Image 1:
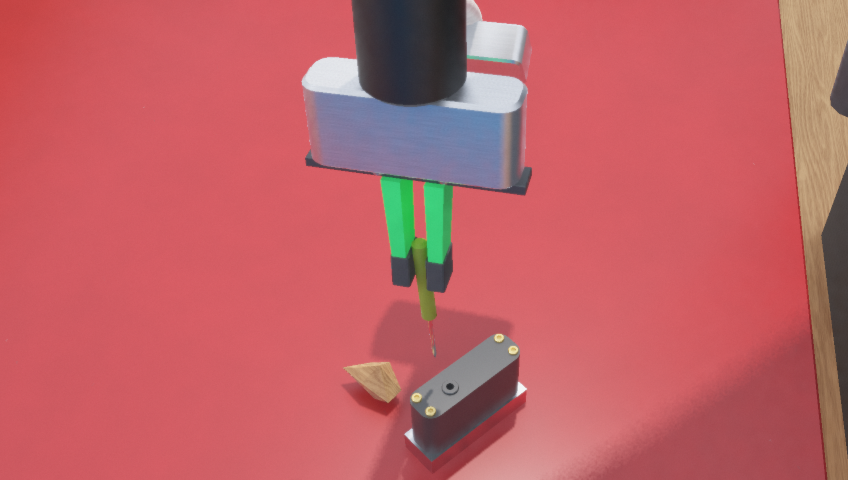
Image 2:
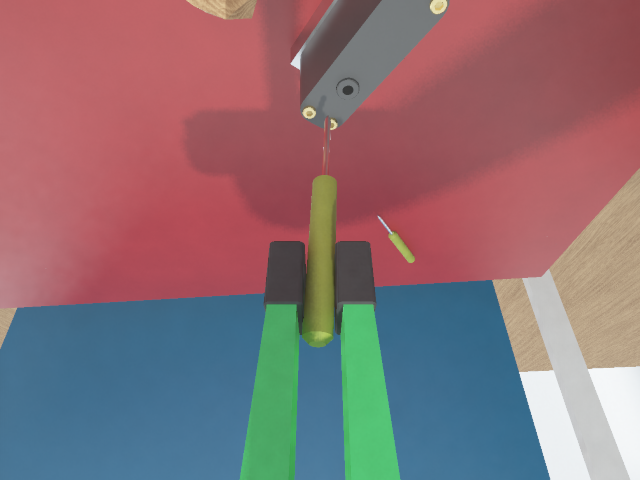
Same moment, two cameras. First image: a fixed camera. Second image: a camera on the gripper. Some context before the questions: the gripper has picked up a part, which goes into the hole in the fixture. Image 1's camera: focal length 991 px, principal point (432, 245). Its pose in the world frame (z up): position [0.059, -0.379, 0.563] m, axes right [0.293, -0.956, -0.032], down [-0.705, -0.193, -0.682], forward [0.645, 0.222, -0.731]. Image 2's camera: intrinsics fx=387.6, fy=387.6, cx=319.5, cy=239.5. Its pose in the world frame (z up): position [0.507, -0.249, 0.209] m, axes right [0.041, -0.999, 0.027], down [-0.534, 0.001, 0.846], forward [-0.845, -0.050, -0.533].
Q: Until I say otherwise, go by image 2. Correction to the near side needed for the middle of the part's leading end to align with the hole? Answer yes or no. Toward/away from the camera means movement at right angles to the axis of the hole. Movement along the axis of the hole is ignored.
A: no

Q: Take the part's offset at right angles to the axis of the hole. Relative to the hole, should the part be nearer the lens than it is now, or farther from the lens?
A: Farther

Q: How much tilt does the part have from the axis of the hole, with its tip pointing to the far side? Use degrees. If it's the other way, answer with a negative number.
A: +2.6

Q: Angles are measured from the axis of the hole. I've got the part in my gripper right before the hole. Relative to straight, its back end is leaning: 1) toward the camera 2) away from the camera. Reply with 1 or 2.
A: 1

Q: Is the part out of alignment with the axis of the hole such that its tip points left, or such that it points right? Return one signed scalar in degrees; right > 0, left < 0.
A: +3.7

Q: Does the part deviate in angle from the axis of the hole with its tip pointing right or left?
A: right

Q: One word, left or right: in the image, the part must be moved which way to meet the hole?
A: right

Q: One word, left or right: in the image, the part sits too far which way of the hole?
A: left
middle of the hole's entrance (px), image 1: (450, 386)
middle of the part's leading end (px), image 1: (435, 357)
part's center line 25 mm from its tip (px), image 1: (431, 330)
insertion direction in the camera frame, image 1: [0.03, 0.68, 0.73]
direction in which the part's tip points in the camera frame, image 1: [0.09, 0.72, 0.69]
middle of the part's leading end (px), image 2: (328, 115)
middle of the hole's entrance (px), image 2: (347, 90)
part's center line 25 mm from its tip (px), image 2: (326, 157)
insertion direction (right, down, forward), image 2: [-0.03, -0.85, 0.53]
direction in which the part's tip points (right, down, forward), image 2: [0.04, -0.82, 0.56]
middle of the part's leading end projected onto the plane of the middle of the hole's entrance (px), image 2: (326, 83)
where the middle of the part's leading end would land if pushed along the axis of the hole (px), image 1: (436, 378)
